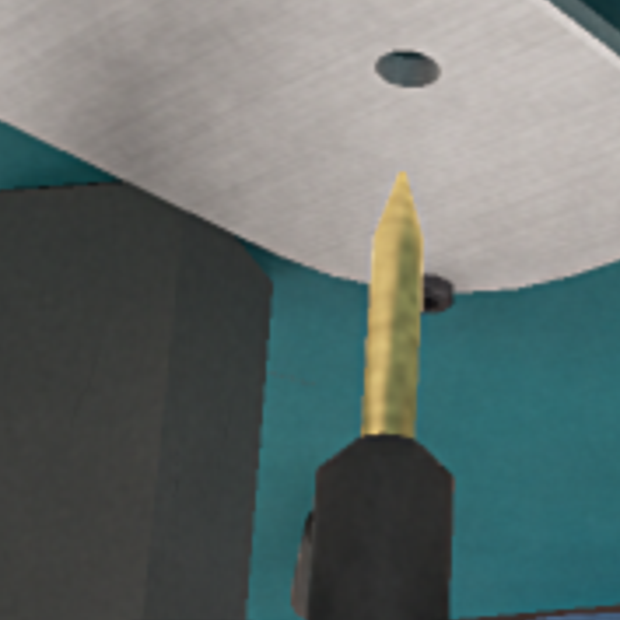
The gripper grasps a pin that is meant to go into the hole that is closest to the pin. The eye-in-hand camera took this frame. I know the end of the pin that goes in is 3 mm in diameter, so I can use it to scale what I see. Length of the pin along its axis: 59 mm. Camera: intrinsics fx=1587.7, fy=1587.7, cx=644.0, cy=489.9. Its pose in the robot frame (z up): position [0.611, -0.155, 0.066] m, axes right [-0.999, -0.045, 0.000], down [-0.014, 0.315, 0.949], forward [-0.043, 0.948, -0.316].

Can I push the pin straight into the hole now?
Yes. It's lined up and straight, so guide it straight in.
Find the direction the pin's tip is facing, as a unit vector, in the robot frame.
[0.00, 0.00, -1.00]
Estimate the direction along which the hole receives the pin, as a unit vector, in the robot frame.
[0.00, 0.00, -1.00]
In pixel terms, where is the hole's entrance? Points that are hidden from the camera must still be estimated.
(408,69)
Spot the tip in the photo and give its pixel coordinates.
(402,173)
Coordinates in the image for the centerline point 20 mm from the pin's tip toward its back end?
(384,495)
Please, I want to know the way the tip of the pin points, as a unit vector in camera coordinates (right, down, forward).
[0.00, -0.95, 0.32]
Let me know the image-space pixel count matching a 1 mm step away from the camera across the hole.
9.3
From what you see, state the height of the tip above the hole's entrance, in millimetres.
7 mm
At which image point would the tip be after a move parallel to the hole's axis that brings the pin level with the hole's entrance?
(408,69)
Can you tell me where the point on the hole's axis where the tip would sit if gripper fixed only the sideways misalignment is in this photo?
(402,173)
